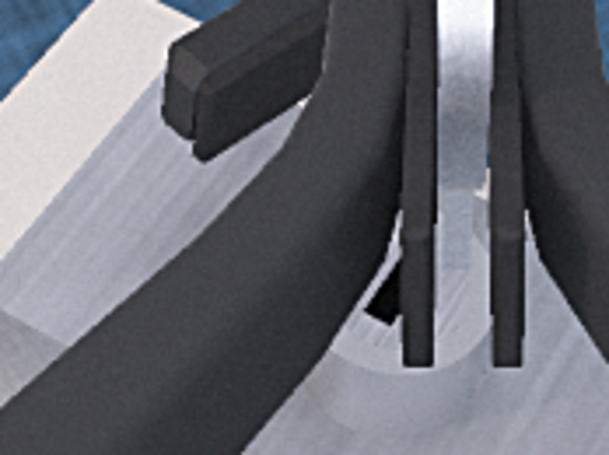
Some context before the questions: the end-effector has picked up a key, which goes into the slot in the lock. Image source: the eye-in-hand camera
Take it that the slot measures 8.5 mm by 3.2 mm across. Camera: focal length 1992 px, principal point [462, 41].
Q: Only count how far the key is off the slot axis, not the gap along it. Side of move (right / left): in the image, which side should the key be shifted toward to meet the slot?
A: Left
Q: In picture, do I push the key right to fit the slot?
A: No
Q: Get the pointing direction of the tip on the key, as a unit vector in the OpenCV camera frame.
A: [-0.02, 0.52, 0.85]
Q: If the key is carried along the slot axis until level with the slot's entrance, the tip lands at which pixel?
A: [442, 325]
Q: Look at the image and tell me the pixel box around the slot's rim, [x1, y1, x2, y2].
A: [362, 246, 435, 327]
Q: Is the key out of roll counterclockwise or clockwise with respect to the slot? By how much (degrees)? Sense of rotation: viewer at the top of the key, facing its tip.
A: 28° counterclockwise
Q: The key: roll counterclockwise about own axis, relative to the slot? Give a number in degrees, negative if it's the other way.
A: 28
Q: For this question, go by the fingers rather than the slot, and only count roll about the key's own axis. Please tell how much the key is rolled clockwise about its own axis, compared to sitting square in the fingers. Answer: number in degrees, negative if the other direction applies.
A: 1
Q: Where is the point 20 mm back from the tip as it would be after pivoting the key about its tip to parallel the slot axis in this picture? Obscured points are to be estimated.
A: [479, 107]
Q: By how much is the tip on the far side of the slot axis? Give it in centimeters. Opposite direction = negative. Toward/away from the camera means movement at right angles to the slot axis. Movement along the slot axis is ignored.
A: -0.4
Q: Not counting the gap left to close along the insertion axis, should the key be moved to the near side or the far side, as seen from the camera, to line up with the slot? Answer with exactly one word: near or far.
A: far
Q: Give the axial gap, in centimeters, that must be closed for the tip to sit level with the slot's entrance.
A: 1.4 cm
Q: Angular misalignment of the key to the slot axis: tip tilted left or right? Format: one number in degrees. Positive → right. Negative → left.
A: 4
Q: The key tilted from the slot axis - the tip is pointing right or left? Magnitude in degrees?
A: 4° right
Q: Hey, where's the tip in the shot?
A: [456, 243]
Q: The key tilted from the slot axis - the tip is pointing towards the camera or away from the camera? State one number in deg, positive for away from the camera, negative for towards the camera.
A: 8
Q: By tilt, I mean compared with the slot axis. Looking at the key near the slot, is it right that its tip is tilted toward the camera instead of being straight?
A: No
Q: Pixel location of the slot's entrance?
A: [399, 286]
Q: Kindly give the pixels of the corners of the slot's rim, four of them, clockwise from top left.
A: [407, 246], [435, 261], [391, 327], [362, 311]
